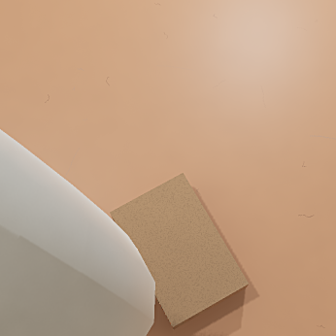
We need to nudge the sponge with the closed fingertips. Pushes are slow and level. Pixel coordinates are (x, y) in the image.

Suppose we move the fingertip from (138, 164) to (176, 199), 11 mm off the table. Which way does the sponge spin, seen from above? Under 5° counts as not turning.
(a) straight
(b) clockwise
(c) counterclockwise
b
